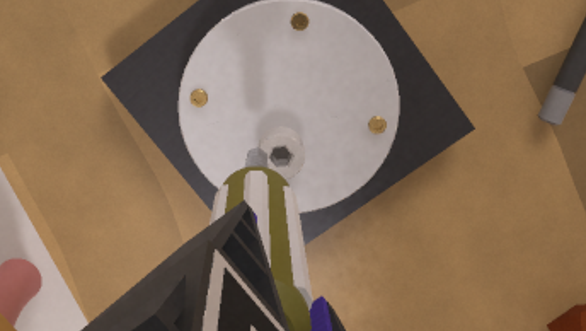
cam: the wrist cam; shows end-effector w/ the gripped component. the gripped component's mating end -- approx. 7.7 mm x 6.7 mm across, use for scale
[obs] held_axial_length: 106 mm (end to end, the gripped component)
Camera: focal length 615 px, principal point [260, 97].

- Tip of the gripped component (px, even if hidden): [256, 157]
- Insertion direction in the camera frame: [0.03, -0.23, 0.97]
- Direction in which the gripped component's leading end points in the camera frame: [0.00, -0.21, 0.98]
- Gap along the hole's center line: 9.5 mm
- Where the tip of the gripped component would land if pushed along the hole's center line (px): [257, 148]
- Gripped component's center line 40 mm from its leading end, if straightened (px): [251, 202]
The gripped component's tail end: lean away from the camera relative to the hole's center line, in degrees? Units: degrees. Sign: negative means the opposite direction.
-1
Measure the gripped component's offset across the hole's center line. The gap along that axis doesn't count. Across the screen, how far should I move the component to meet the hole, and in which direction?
8.5 mm to the right
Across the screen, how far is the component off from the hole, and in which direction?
8.5 mm to the left
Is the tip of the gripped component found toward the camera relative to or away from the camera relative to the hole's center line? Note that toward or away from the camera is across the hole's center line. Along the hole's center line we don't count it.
Toward
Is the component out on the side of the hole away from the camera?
No
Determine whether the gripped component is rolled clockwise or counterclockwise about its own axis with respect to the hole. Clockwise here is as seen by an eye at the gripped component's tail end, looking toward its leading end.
Counterclockwise
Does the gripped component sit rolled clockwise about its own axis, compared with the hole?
No
